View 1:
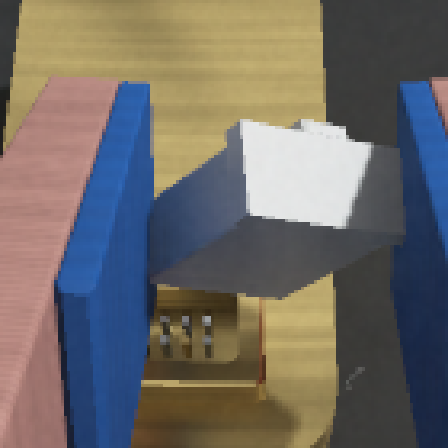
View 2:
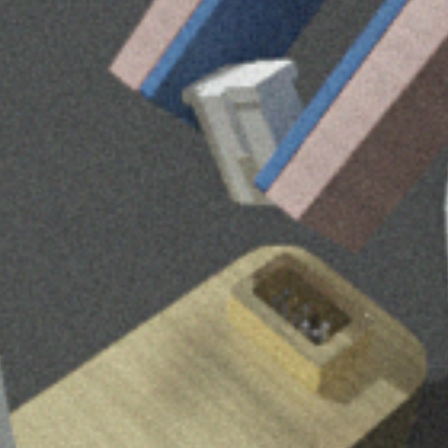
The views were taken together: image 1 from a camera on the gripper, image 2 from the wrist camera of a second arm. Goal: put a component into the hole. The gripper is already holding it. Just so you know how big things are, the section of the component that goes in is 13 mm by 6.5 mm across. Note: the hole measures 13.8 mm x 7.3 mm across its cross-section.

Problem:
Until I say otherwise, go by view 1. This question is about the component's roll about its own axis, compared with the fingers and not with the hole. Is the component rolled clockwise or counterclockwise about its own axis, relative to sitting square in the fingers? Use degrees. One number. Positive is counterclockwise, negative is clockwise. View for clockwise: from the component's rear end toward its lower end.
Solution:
+6
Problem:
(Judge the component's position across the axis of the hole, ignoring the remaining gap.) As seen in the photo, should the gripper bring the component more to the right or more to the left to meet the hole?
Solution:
It should bring it more to the left.
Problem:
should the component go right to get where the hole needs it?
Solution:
no
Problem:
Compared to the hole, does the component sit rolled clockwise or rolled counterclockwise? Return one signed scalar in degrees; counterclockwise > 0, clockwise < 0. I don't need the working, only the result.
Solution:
+5
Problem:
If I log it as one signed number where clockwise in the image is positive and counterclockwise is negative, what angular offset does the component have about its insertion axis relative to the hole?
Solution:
-5°
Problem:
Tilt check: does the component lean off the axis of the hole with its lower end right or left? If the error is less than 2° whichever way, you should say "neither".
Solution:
Left
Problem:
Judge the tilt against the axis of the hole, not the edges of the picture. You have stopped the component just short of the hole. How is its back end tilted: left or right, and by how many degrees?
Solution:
Right, 33°
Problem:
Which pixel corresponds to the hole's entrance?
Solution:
[162, 324]
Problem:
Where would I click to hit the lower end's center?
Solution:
[211, 255]
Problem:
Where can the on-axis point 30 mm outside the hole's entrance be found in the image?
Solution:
[129, 201]
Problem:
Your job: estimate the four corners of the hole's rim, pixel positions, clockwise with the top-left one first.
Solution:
[89, 286], [238, 289], [238, 362], [85, 358]
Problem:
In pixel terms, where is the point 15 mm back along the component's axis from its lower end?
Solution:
[321, 188]
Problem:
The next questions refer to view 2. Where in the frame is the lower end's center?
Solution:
[281, 193]
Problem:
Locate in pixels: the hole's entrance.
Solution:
[301, 305]
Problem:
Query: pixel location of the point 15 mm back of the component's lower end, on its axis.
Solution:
[238, 86]
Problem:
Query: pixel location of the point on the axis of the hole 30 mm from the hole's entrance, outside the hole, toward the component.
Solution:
[319, 147]
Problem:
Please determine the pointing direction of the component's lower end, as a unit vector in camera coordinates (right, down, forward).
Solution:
[0.33, 0.84, 0.42]
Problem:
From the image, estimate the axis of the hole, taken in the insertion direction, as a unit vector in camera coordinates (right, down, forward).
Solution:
[-0.08, 0.65, 0.76]
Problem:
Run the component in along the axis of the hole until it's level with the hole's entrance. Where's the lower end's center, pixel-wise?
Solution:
[273, 284]
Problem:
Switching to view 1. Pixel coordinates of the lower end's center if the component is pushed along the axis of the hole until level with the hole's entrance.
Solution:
[220, 322]
